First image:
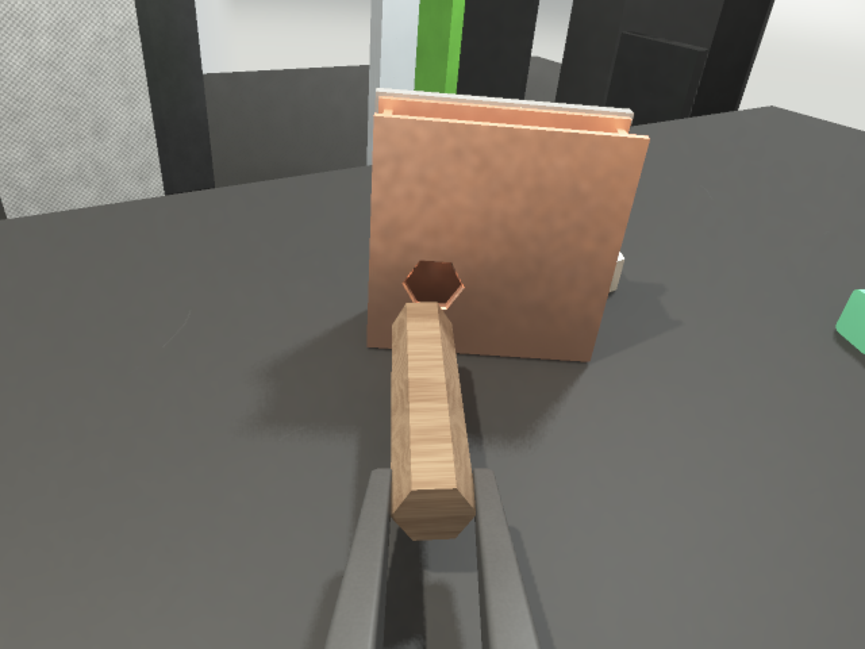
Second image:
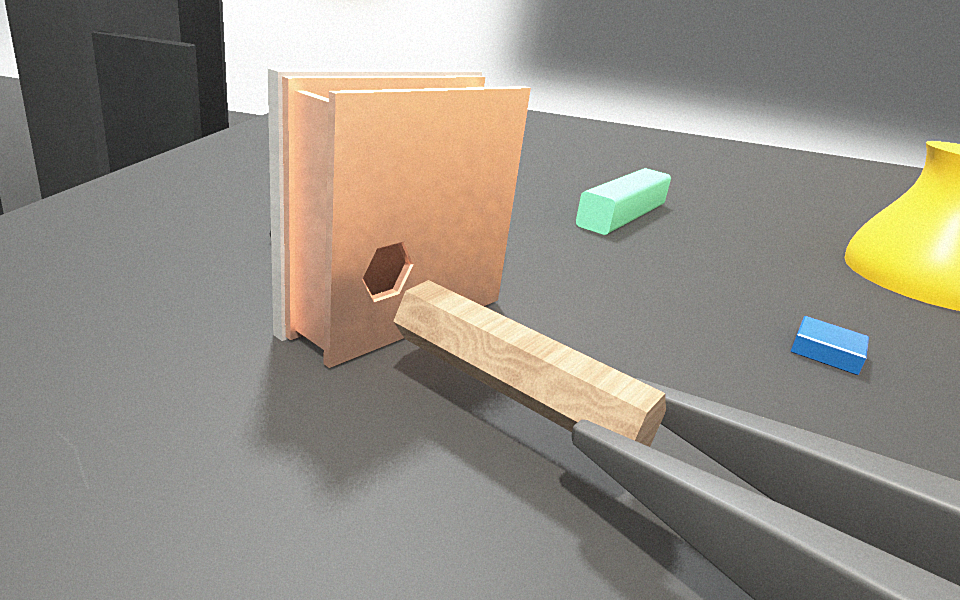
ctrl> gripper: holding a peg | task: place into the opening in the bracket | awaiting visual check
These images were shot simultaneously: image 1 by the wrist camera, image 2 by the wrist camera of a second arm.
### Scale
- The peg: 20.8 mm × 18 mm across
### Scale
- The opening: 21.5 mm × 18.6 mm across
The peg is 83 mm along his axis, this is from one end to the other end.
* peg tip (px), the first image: [421, 324]
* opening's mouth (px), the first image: [433, 285]
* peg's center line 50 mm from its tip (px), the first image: [428, 422]
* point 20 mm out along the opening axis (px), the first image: [433, 314]
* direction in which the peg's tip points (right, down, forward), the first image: [-0.05, -0.55, 0.83]
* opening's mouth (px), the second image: [388, 271]
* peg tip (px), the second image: [416, 309]
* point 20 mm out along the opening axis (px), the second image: [429, 293]
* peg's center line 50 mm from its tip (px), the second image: [543, 375]
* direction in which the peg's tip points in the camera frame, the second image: [-0.77, -0.37, 0.52]
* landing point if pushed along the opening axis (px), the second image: [379, 288]
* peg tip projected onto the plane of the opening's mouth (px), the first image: [422, 297]

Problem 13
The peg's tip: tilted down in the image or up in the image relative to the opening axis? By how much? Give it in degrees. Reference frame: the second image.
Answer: down, 2°

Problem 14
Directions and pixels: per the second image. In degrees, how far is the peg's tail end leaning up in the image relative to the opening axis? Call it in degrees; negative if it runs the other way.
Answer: 2

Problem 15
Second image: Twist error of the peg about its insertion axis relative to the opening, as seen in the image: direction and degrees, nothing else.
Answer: counterclockwise 5°

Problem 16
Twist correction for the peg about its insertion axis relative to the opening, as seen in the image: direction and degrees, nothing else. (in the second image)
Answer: clockwise 5°

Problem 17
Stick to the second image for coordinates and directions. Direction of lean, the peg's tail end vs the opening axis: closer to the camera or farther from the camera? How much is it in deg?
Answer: farther, 2°

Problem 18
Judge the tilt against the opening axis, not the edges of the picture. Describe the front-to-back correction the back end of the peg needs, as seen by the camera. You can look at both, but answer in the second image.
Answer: Leaning toward the camera

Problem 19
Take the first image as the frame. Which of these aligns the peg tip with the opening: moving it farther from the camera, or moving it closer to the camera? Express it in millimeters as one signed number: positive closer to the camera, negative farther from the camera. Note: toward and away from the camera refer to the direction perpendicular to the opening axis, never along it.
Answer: 5.2

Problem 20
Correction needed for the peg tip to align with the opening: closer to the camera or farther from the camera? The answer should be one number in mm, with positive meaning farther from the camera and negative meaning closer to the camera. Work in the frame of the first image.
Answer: -5.2

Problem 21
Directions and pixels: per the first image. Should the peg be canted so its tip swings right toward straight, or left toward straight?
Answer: Right

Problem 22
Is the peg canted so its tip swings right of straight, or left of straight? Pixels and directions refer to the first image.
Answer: Left
